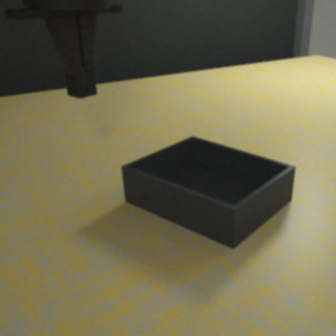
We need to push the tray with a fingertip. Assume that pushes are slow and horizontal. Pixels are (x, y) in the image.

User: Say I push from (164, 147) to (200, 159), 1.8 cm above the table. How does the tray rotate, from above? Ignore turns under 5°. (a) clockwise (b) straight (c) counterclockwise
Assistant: a
